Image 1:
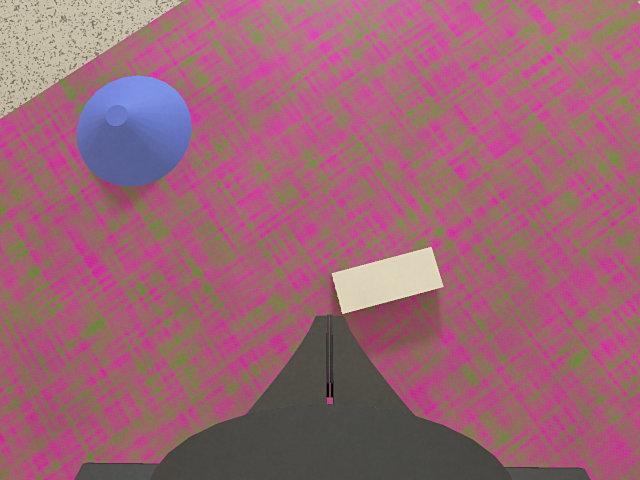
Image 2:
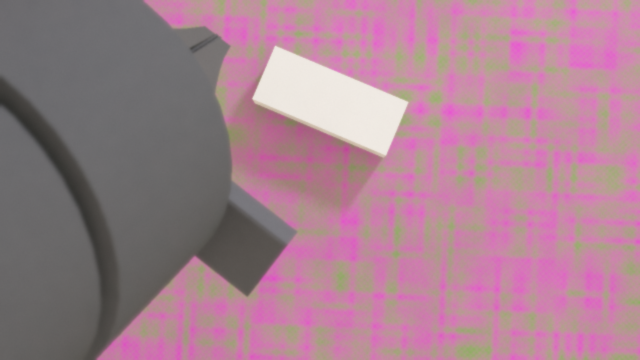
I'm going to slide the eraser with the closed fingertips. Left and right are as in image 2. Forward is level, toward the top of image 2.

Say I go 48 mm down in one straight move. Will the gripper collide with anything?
No
